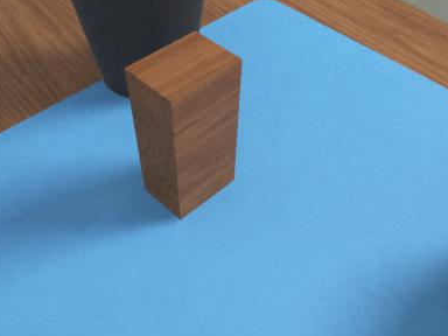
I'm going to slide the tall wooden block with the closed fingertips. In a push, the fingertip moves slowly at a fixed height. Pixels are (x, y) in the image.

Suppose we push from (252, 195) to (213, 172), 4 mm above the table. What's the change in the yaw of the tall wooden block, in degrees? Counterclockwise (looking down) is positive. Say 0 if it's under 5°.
15
